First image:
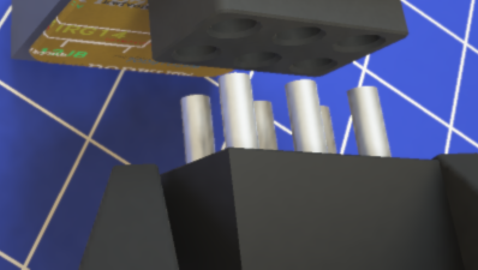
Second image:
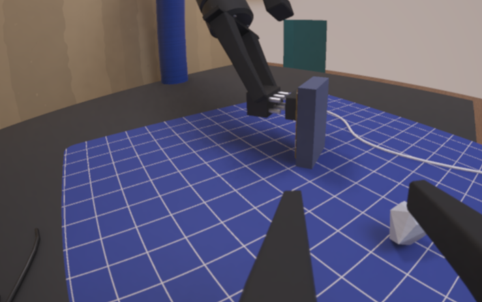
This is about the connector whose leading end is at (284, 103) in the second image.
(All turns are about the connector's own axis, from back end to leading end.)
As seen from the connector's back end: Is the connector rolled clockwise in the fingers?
yes
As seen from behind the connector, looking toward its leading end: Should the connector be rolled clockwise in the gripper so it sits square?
no
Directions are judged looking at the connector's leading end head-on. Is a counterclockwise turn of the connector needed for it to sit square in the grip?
no
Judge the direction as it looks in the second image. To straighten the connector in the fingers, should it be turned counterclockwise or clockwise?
clockwise
